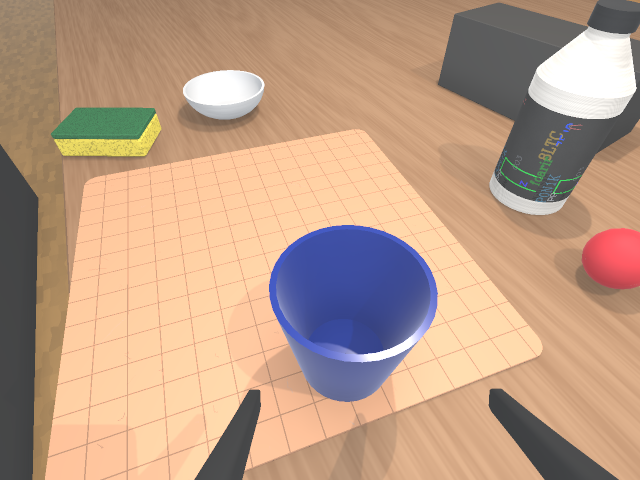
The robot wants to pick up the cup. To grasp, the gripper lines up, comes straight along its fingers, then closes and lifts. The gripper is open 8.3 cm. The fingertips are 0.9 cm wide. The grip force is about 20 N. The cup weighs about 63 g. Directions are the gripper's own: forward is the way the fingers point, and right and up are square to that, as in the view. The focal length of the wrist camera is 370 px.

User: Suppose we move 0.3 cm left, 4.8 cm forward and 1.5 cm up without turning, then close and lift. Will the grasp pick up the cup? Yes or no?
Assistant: Yes
